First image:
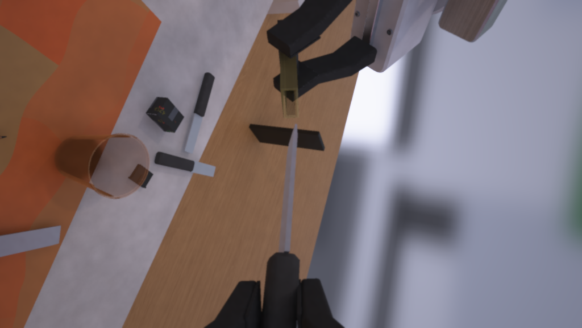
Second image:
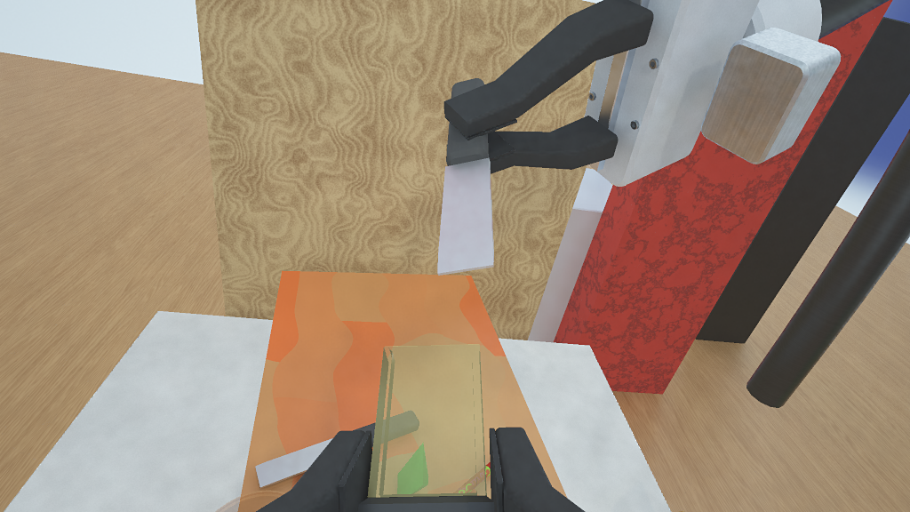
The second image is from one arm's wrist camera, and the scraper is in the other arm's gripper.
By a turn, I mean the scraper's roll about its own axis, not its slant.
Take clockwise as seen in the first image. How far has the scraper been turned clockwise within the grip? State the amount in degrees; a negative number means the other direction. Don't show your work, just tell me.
12.8
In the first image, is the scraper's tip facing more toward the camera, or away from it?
Away
